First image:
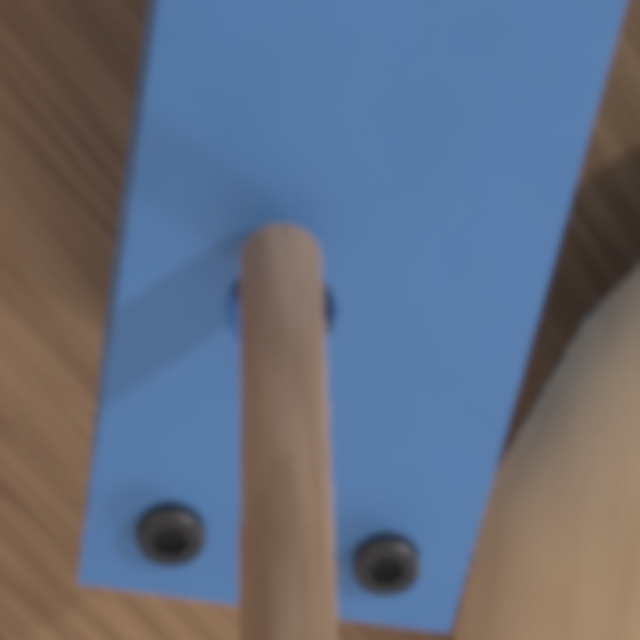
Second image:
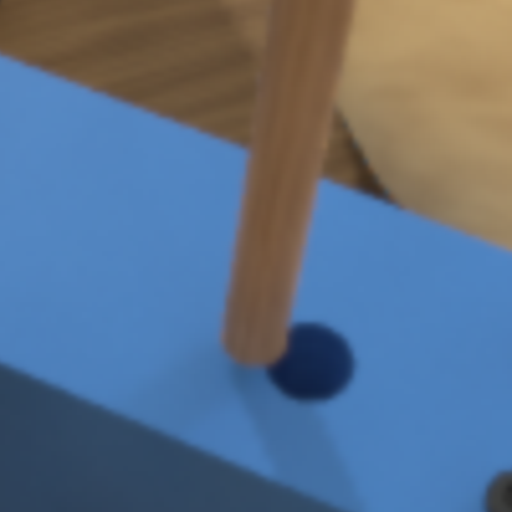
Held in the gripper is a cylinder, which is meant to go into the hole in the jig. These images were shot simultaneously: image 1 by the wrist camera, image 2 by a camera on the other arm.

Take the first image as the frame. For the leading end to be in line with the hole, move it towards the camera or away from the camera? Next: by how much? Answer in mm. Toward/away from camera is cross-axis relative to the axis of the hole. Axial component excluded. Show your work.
The first image: leading end at [280, 257], hole at [280, 311]
The second image: leading end at [252, 339], hole at [309, 362]
Let g be the gap along the axis, d the offset away from the first image's camera, and s the offset to the right in the first image
s ≈ 0.0 mm
In the first image it looks -3.1 mm out along the axis: 0.52 g + 0.85 d = -3.1
In the second image it looks -4.3 mm across the axis (right is positive): 1.0 d + 0.08 s = -4.3
Solving: g = 1.1 mm, d = -4.3 mm
=> 4.3 mm away
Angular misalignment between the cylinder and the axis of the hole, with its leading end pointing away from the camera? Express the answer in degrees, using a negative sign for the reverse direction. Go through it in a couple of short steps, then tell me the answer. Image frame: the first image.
If it were straight, the cylinder would be seen about 30° from end-on
It's seen about 32° from end-on
Its rear end leans 32 - 30 = 2° away from the camera, so its leading end points towards the camera
=> -2
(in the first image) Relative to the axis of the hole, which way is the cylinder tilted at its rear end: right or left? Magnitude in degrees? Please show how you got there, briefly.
Leading end at [280, 257]
30 mm back along its center line: [287, 586]
If it were straight, that would be at [281, 570]
The difference has a component of 6.5 px right
At about 20.25 px/mm, that's 6.5 / 20.25 = 0.3 mm
Its rear end leans asin(0.3 / 30) = 1° that way, so its leading end points left
=> 1° right
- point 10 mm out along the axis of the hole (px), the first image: [280, 404]
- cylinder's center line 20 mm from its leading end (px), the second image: [279, 190]
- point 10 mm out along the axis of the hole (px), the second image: [320, 293]
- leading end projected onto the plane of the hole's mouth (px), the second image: [252, 347]
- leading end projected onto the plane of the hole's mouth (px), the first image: [280, 247]
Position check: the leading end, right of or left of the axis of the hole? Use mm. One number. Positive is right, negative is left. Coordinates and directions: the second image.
-4.3
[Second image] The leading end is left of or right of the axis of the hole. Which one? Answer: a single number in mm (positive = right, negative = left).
-4.3
